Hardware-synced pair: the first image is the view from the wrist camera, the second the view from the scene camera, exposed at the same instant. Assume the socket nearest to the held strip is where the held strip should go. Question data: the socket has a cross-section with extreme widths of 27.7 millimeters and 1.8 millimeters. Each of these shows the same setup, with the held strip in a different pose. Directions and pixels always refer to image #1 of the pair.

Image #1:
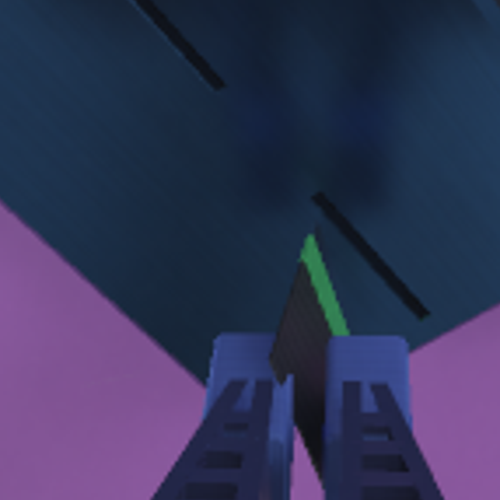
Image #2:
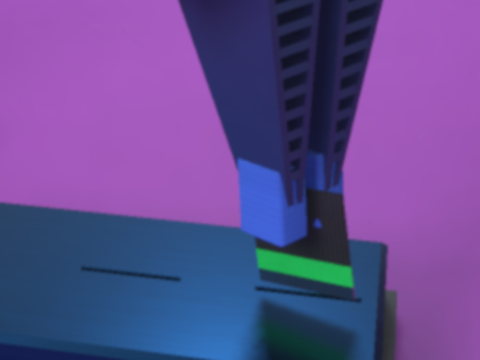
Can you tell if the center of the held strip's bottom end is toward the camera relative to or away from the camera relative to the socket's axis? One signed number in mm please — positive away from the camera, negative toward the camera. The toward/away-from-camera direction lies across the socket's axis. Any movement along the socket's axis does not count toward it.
3

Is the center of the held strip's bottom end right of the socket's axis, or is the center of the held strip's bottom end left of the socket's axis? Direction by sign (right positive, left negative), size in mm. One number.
-5

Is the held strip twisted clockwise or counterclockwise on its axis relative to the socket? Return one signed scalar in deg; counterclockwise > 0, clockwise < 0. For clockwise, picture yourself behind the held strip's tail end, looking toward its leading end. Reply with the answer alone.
-19

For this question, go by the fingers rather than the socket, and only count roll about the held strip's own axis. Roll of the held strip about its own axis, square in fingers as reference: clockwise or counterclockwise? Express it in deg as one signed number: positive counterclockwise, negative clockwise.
18

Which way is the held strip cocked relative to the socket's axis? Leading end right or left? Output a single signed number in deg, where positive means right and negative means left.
9

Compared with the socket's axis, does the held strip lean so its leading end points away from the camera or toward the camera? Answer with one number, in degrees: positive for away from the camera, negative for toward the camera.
3

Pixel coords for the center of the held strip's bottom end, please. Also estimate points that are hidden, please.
[342, 297]

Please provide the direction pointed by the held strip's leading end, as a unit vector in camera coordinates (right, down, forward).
[0.16, -0.57, 0.80]

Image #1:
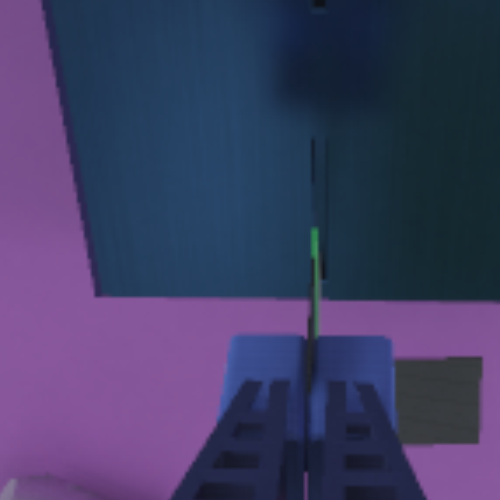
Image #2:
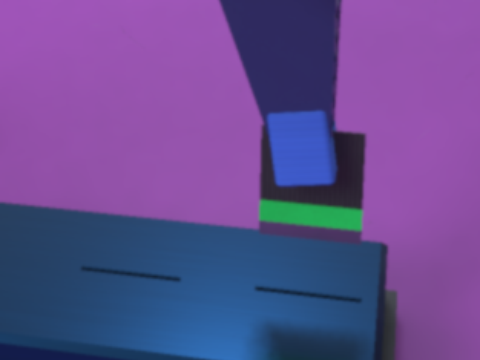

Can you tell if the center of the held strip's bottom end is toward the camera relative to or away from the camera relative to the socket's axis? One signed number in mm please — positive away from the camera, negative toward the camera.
0

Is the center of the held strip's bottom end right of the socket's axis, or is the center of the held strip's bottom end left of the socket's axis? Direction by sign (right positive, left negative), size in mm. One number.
0

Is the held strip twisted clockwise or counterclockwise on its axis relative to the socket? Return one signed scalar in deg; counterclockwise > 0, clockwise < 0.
0

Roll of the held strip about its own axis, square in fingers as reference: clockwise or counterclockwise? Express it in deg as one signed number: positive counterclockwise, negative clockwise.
0

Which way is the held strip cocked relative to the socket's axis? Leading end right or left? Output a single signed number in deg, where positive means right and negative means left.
0

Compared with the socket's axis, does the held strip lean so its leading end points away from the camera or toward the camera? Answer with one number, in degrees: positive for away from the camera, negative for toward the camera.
0

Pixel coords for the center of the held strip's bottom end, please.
[316, 283]

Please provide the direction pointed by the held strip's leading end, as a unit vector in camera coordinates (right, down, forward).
[0.03, -0.66, 0.75]

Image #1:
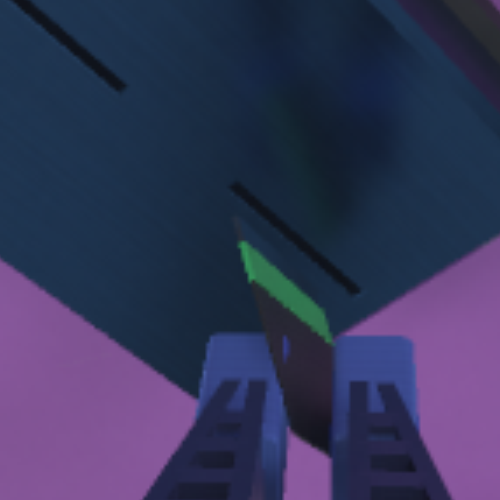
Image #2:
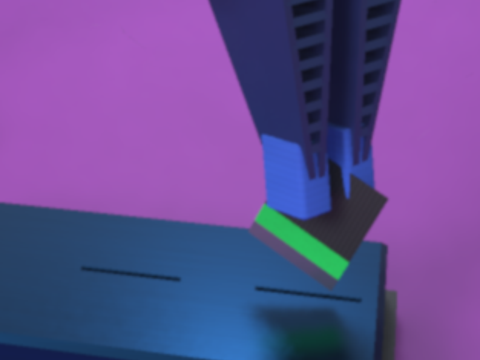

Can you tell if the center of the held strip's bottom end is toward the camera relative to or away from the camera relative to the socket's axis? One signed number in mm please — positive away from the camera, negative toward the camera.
-5

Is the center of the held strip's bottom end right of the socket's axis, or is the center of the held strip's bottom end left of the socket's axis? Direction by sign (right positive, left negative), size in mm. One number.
-3

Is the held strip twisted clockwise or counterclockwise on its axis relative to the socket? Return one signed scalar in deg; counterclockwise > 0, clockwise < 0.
-16

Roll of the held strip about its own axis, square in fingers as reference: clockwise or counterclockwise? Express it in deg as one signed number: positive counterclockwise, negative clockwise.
23

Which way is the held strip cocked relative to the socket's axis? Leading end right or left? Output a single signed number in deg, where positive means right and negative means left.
-18

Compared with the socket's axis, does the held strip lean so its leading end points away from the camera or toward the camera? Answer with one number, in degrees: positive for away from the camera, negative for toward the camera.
-18

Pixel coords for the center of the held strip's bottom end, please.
[277, 255]

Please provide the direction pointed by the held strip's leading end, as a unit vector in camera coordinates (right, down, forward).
[-0.26, -0.85, 0.47]
